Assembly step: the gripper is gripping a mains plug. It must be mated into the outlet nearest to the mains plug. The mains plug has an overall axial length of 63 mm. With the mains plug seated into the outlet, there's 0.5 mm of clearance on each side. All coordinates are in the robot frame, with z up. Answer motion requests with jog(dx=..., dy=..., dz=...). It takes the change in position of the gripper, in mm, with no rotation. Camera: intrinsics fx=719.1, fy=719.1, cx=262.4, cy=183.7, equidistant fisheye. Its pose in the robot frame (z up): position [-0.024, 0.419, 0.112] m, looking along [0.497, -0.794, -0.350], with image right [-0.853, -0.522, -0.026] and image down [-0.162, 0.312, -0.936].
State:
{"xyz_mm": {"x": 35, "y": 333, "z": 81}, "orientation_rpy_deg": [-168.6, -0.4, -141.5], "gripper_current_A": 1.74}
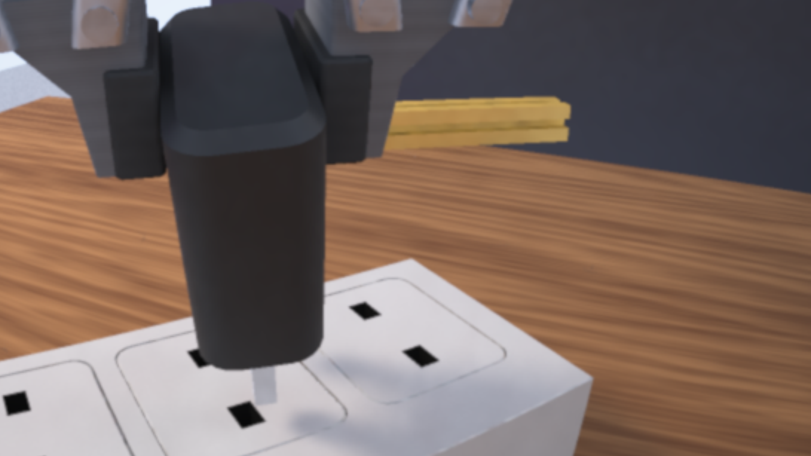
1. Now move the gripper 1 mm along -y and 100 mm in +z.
jog(dx=0, dy=-1, dz=100)
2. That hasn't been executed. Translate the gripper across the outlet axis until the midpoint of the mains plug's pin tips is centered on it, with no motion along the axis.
jog(dx=6, dy=4, dz=0)
